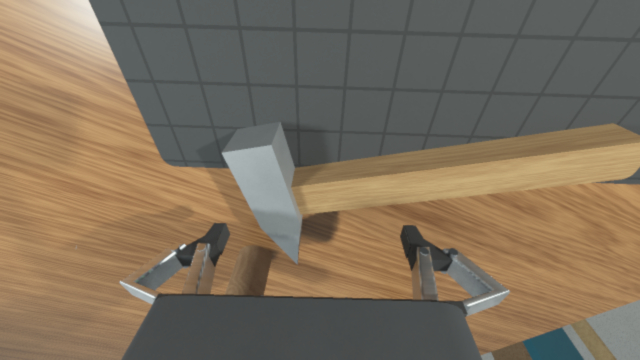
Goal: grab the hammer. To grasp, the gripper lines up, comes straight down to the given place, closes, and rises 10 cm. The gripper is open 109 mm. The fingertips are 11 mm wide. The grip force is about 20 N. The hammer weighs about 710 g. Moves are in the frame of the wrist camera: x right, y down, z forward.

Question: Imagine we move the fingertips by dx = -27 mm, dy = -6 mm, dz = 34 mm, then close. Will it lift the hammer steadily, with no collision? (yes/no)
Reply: yes
